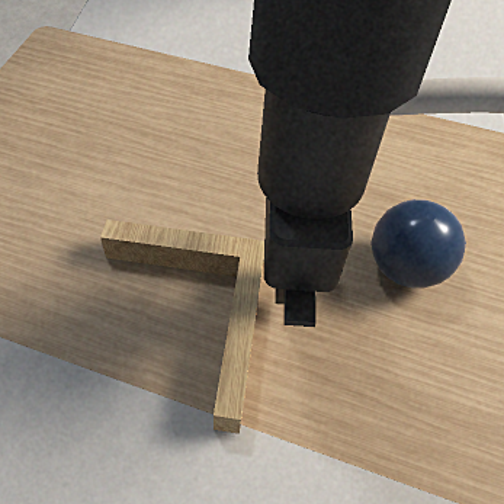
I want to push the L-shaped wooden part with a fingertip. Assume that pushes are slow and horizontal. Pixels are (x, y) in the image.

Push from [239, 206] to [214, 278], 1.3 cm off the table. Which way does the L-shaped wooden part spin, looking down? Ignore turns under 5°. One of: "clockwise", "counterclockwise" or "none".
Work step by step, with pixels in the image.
In the image, it goes mostly down.
The center of mass is at [209, 291].
The push's line passes through the center of mass.
Pushing down, through the center of mass, slides it with almost no turn.
Answer: none
